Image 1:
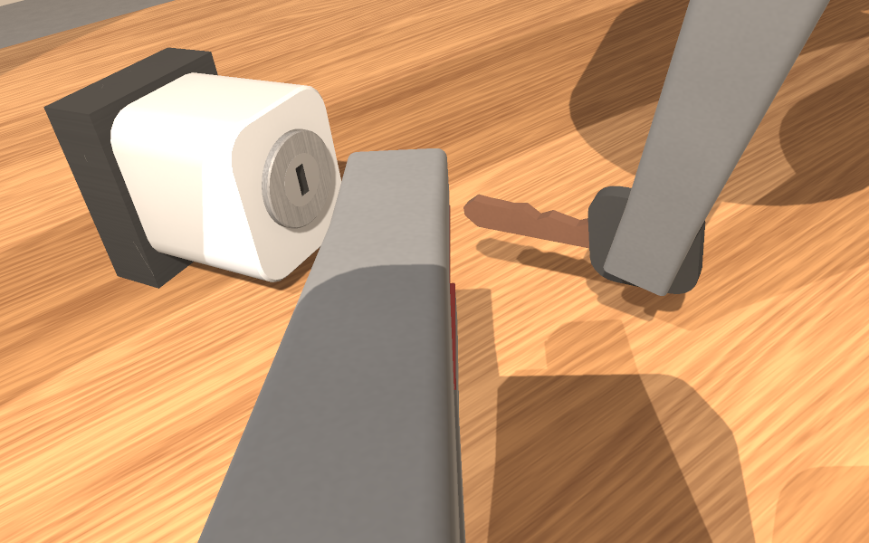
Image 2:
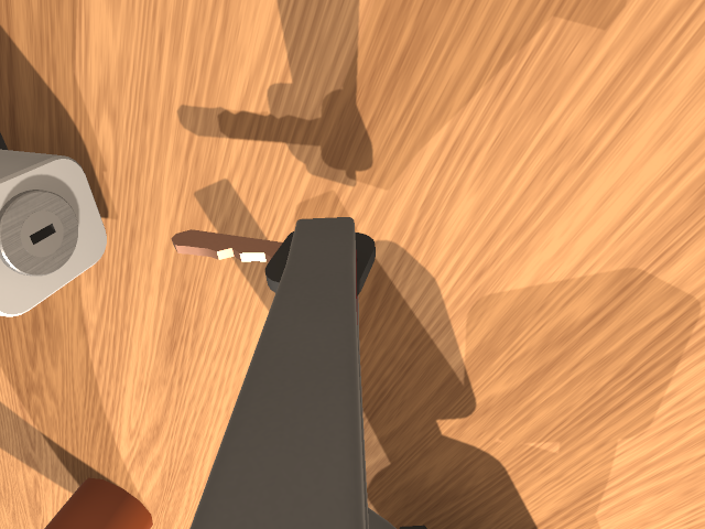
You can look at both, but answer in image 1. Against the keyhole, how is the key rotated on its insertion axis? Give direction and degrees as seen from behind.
Anticlockwise 5.2°
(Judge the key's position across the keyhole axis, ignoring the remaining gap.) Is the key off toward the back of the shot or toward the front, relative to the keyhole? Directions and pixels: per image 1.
Toward the back
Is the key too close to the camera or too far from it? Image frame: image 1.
Too far
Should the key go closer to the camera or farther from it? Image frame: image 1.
Closer
